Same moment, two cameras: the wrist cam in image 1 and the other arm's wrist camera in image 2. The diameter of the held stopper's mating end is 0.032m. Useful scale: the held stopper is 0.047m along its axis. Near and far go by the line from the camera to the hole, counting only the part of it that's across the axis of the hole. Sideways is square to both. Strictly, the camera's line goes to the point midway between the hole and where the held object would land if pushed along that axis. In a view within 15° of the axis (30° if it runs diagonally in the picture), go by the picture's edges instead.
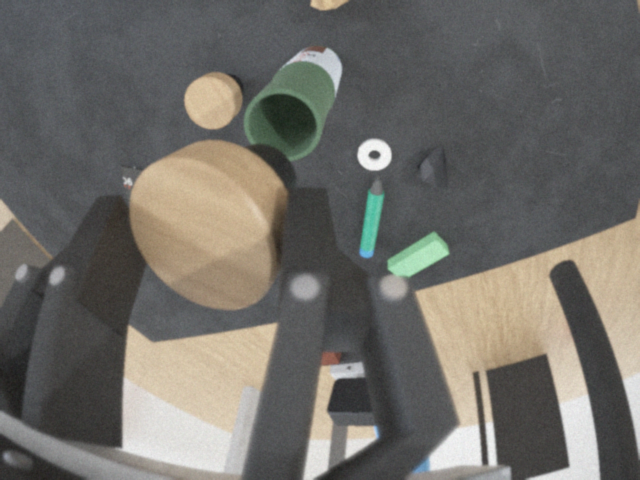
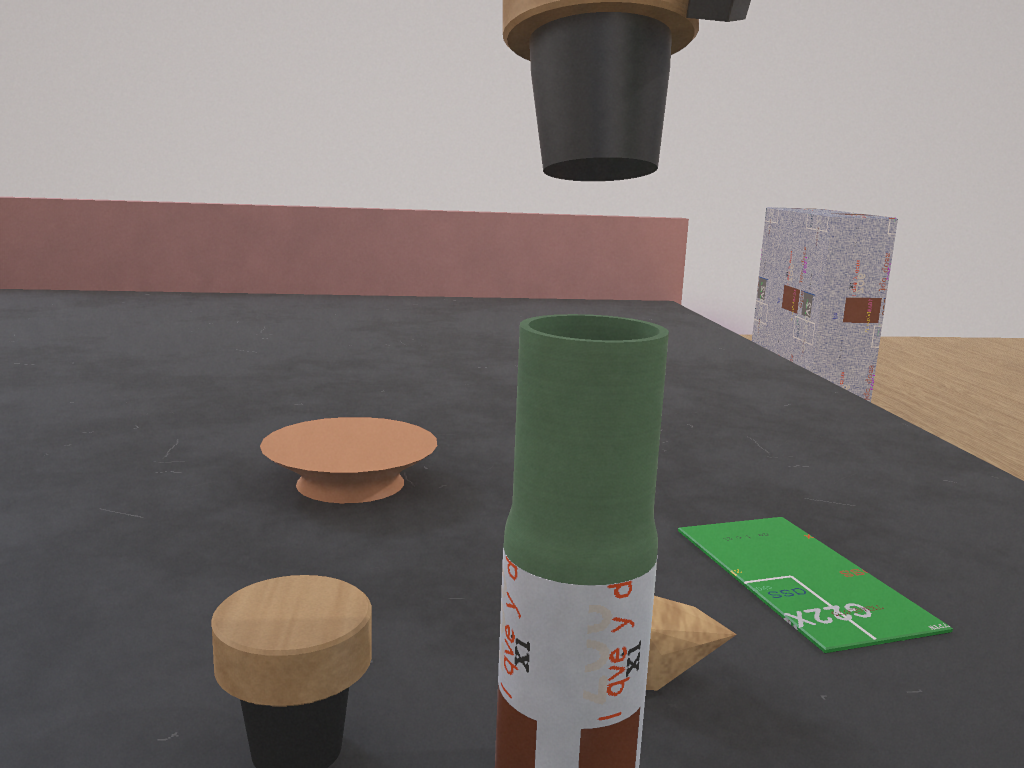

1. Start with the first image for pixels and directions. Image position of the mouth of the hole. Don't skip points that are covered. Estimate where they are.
(281, 126)
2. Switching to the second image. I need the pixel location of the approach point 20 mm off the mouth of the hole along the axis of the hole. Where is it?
(598, 245)
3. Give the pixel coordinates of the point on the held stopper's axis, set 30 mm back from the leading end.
(599, 38)
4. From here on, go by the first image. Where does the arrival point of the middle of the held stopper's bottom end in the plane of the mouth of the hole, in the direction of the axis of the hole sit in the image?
(283, 136)
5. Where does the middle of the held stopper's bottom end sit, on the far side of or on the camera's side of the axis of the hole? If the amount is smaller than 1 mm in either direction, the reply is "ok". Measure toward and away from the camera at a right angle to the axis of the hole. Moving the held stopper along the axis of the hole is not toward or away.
Far side
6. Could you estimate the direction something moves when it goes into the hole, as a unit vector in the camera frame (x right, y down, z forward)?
[0.11, -0.67, 0.73]
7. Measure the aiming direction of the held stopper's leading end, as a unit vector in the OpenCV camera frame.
[0.23, -0.51, 0.83]
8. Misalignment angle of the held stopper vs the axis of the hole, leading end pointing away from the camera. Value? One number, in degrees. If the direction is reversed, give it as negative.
6
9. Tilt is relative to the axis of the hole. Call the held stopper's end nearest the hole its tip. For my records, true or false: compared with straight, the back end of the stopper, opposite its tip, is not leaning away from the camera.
True
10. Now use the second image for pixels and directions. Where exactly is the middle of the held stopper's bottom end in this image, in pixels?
(600, 170)
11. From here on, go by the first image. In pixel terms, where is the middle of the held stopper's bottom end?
(262, 178)
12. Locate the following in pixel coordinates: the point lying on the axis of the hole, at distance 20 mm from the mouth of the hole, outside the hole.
(271, 145)
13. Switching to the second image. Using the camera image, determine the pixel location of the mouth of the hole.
(593, 327)
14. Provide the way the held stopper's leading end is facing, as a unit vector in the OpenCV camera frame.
[0.01, 1.00, 0.04]
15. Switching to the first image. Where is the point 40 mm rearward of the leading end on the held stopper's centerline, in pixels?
(205, 231)
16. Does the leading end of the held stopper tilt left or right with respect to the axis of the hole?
Right
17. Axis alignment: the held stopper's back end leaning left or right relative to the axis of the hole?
Left
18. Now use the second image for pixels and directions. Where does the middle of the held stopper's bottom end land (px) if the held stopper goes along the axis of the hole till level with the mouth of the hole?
(590, 330)
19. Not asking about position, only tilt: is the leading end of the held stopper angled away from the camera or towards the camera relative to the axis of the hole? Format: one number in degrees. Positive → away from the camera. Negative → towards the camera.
-12
